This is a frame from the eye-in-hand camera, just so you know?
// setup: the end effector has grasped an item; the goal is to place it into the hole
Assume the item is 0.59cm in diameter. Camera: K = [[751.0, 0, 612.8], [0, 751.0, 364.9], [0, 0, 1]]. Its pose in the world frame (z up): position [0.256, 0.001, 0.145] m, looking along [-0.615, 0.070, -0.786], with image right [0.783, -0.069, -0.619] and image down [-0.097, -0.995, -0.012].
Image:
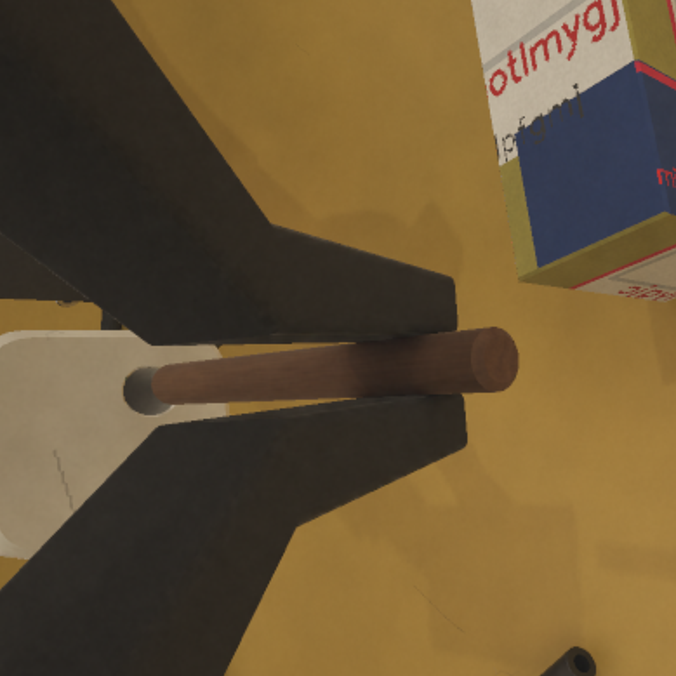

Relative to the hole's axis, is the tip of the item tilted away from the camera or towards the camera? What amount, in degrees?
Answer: away, 1 degree
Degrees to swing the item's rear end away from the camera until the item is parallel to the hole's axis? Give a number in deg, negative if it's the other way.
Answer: 1
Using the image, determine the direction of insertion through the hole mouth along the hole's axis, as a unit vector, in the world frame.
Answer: [-1.00, -0.02, 0.01]
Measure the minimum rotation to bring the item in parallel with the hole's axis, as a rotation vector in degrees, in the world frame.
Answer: [0, 0, 4]
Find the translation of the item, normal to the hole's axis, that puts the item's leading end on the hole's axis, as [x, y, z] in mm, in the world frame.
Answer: [0.0, -0.3, 0.1]
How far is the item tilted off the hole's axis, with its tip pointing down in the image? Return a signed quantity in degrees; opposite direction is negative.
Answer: -4
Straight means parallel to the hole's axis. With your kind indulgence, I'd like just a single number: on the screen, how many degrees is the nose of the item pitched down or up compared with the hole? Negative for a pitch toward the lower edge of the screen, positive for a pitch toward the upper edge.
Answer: +4°
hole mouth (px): [151, 390]
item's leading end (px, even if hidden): [171, 384]
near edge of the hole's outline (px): [124, 397]
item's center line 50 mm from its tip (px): [381, 368]
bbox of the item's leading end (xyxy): [155, 369, 187, 399]
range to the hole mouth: 13.1 cm
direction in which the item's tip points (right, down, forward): [-0.79, 0.05, 0.61]
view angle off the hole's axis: 21 degrees
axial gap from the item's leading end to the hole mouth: 6.8 mm
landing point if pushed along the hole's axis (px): [151, 389]
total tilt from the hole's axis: 4 degrees
